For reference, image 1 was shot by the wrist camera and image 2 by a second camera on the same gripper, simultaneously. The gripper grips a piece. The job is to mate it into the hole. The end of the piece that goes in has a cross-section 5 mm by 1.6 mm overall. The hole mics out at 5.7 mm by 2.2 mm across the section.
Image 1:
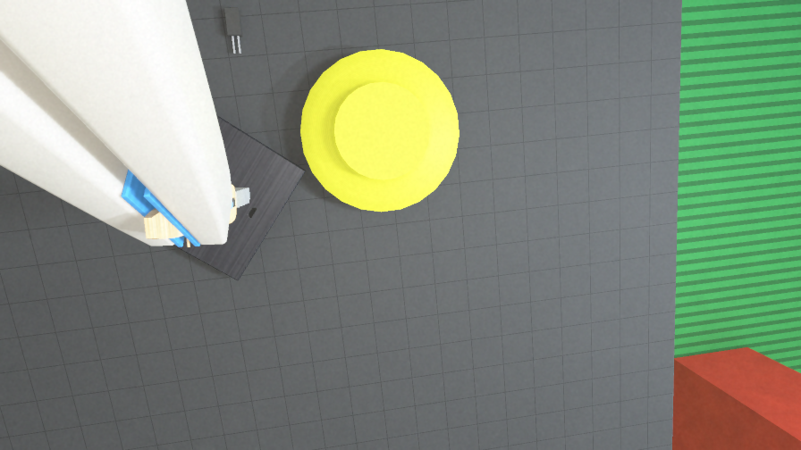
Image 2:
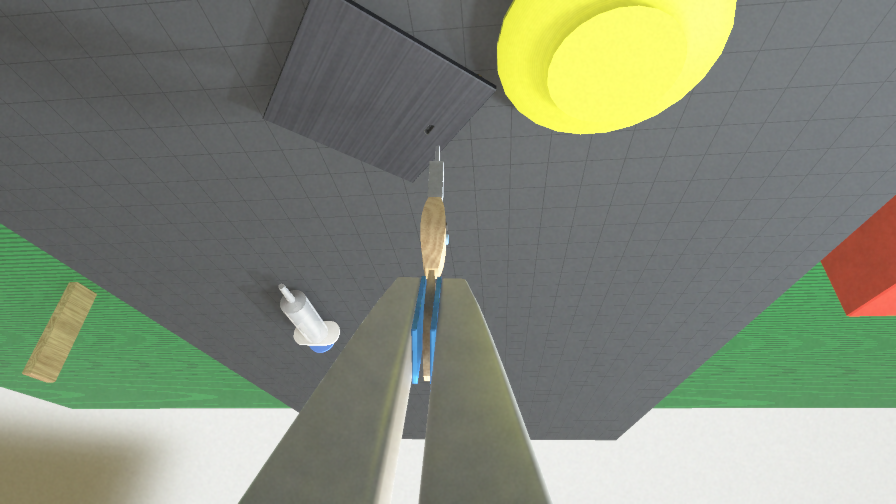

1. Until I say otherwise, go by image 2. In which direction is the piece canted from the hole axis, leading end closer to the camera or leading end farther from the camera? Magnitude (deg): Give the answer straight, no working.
0.0°
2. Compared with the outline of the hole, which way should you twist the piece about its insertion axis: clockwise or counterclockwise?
Twist it clockwise.
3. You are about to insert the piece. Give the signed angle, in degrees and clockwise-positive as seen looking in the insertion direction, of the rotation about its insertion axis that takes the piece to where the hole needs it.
+33.4°
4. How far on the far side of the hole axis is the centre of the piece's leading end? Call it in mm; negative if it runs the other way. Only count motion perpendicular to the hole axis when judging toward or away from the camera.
-11.7
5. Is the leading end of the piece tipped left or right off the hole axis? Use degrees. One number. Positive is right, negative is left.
0.0
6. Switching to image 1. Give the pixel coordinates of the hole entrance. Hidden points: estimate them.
(251, 212)
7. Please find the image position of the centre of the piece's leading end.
(247, 193)
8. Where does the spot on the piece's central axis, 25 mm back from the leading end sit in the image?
(230, 199)
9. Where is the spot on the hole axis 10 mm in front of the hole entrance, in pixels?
(246, 215)
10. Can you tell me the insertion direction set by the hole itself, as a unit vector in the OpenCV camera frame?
[-0.10, -0.17, 0.98]
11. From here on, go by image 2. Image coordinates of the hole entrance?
(428, 129)
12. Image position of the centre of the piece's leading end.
(437, 149)
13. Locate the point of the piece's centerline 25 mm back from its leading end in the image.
(435, 202)
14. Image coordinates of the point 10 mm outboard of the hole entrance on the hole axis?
(427, 146)
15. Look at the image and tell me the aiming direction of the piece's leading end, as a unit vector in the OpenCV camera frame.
[0.02, -0.85, 0.53]
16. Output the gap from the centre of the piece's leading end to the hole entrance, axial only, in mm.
22.9
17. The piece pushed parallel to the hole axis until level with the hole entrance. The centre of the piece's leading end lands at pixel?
(439, 107)
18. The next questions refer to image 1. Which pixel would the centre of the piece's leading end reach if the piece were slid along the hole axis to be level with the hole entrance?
(260, 189)
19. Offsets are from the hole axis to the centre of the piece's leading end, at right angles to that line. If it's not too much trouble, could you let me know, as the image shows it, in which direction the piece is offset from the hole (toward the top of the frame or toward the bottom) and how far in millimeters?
Toward the top of the frame, 11.4 mm
